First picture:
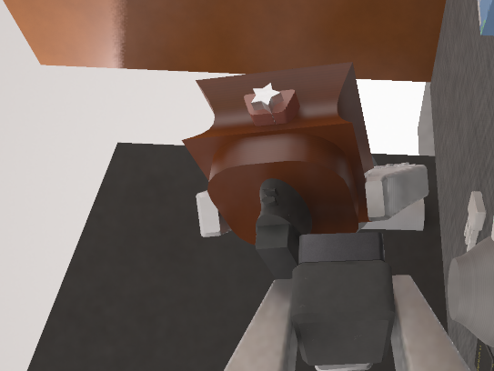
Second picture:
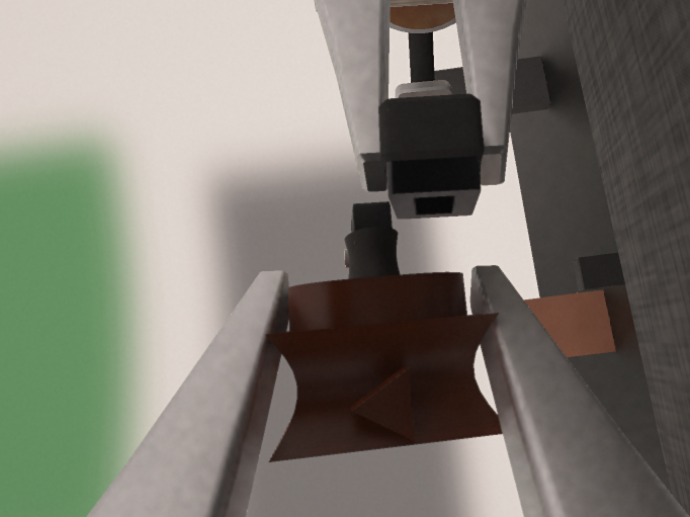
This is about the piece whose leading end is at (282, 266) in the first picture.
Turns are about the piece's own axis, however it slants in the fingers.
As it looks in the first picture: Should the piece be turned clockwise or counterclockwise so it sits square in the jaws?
Clockwise

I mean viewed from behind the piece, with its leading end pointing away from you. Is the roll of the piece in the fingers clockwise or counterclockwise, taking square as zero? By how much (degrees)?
Clockwise, 3.9°
